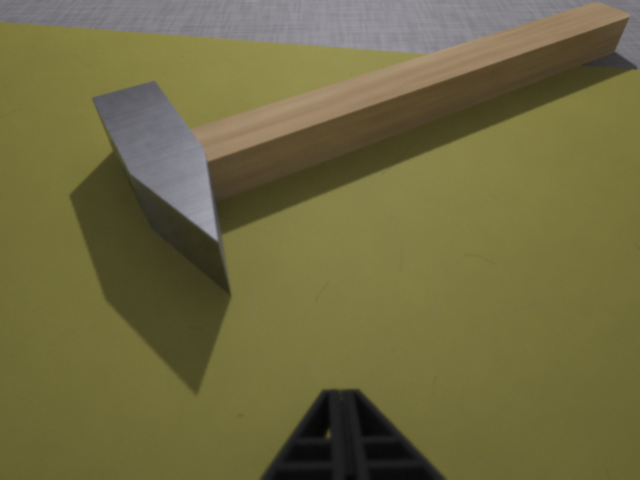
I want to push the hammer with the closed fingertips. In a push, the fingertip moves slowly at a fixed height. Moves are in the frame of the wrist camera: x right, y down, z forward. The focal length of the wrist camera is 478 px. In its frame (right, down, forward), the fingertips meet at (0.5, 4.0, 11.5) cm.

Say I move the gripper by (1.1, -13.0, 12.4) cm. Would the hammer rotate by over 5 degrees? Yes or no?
Yes

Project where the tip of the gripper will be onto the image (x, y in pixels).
(352, 59)

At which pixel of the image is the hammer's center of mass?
(208, 152)

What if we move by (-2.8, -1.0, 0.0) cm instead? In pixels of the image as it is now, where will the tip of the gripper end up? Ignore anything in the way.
(225, 364)
